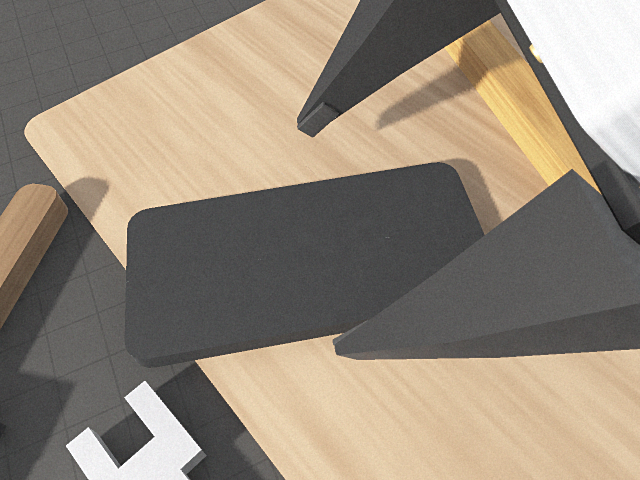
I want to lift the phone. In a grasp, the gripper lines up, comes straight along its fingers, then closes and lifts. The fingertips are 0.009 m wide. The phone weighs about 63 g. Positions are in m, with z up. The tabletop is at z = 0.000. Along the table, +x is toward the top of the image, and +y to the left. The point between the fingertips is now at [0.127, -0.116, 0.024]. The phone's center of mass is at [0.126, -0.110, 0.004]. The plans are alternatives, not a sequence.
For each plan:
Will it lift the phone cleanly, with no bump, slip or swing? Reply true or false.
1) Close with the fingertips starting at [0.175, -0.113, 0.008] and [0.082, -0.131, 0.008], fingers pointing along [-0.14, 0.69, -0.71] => true
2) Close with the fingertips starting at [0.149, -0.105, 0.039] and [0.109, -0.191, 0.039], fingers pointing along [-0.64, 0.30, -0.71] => false
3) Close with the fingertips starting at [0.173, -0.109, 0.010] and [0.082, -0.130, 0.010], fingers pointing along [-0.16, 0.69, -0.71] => true
